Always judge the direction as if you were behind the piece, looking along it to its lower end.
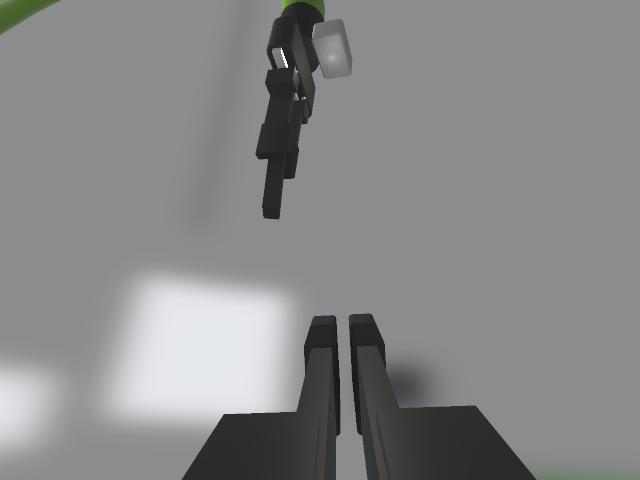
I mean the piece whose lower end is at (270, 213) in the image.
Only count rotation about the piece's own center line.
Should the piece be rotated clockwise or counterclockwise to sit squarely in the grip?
clockwise
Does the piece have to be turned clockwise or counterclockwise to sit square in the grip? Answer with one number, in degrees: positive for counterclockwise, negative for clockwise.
-16.5
